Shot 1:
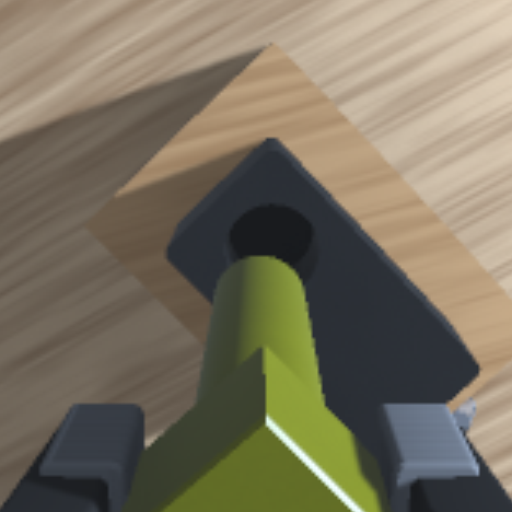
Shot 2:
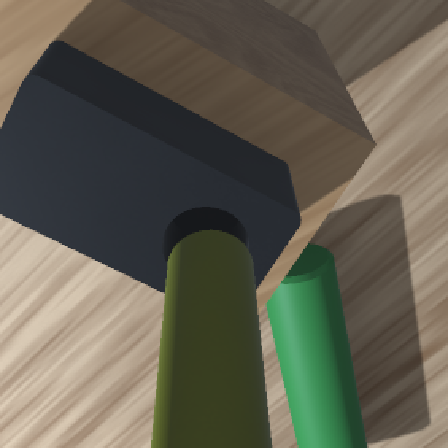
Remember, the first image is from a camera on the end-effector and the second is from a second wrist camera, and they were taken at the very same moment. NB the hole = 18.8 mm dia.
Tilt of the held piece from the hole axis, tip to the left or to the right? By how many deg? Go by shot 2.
0.0 degrees
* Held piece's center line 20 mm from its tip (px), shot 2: (210, 321)
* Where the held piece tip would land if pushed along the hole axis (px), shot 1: (259, 275)
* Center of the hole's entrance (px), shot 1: (272, 250)
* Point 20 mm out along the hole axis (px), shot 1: (273, 272)
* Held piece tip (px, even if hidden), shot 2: (210, 265)
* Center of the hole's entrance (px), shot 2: (205, 246)
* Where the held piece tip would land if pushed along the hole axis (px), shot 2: (210, 223)
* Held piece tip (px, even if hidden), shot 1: (259, 298)
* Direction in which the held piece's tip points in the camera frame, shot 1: [0.00, -0.25, 0.97]
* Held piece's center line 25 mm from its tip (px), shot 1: (259, 337)
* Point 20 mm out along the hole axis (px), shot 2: (205, 293)
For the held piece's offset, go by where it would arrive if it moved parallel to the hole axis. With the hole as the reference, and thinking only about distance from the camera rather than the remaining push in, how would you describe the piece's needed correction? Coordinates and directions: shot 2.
Further from the camera
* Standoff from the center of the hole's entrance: 18.9 mm
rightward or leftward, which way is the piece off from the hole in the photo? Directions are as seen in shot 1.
leftward
